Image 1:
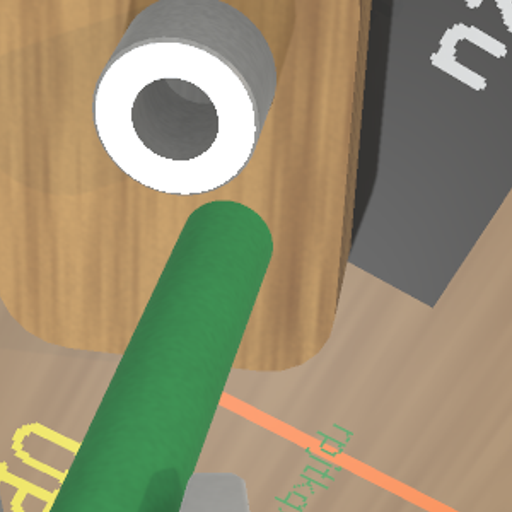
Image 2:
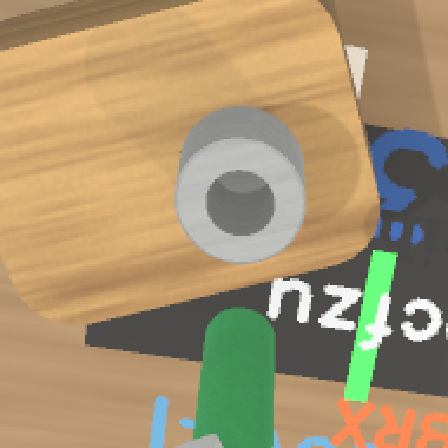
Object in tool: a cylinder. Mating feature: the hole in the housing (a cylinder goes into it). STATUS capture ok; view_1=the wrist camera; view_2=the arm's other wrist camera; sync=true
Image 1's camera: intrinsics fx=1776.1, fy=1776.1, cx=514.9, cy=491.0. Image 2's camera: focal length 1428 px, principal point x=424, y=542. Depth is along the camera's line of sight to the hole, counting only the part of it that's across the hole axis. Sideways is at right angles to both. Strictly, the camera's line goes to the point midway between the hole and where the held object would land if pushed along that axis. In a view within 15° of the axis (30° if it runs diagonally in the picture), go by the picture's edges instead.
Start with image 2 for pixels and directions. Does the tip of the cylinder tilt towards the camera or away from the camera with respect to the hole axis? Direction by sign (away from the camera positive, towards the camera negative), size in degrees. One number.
1
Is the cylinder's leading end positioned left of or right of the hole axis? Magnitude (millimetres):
Right, 0.8 mm
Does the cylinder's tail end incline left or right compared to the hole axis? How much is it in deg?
Left, 1°
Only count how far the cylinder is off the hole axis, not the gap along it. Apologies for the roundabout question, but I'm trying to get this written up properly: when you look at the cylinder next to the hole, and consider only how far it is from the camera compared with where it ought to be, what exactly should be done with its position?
Move it closer to the camera
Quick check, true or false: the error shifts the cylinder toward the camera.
False
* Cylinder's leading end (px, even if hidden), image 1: x=229, y=238
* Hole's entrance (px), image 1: x=175, y=119
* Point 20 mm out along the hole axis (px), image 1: x=137, y=200
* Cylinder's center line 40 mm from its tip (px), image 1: x=133, y=468
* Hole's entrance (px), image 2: x=240, y=203
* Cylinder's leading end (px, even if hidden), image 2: x=240, y=337
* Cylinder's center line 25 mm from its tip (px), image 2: x=233, y=433
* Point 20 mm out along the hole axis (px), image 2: x=237, y=263
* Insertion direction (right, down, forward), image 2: [-0.09, -0.56, 0.83]
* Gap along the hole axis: 21.2 mm
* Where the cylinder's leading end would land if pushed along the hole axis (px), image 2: x=243, y=268
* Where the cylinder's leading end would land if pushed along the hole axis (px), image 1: x=260, y=150
